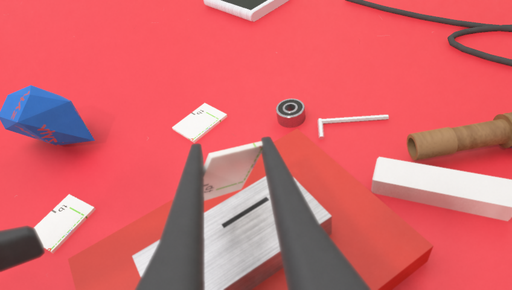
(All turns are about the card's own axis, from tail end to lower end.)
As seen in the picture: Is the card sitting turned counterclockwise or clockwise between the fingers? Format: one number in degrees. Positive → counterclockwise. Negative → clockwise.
24
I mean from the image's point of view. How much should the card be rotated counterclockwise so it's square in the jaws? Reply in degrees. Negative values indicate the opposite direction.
-24
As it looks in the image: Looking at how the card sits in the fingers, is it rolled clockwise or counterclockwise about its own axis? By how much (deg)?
counterclockwise, 24°
